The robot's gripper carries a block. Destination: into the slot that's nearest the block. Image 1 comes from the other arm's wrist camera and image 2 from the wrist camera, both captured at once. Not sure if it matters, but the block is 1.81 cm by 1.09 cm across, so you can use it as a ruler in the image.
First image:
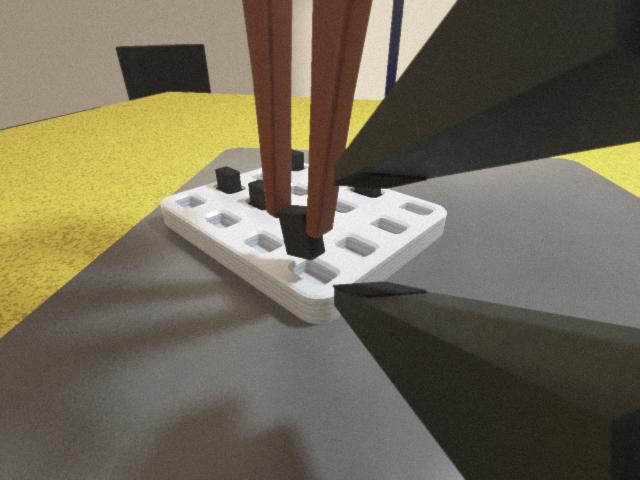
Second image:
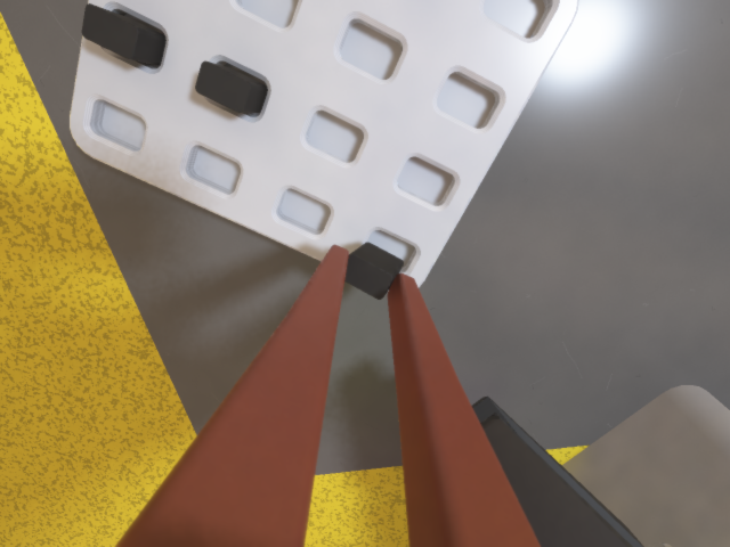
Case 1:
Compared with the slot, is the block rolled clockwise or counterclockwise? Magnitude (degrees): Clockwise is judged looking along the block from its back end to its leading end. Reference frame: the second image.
Counterclockwise, 1°

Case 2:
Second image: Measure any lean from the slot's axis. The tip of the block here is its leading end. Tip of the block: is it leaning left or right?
Right.

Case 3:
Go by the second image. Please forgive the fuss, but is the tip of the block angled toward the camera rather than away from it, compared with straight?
No

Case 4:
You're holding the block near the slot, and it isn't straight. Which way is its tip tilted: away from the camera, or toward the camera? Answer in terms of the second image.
away

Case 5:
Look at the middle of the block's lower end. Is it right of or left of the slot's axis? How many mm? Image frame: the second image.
Left, 3.8 mm

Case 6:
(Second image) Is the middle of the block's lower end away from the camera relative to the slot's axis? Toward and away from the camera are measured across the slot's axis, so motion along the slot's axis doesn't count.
Yes

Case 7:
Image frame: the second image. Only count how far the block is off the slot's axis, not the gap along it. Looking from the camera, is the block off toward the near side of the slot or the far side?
Far side
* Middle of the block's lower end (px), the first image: (305, 253)
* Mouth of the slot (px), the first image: (314, 269)
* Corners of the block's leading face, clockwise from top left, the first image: (285, 254), (301, 246), (327, 251), (311, 261)
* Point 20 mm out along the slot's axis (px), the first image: (313, 234)
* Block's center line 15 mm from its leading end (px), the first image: (300, 224)
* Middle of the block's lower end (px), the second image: (379, 262)
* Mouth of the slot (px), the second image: (389, 253)
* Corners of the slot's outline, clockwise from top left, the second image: (373, 228), (419, 249), (404, 277), (359, 257)
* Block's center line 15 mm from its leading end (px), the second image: (370, 271)
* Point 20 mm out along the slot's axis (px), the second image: (389, 270)
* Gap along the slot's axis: 9.2 mm
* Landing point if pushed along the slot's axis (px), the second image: (380, 254)
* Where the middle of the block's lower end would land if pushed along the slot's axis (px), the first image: (306, 268)
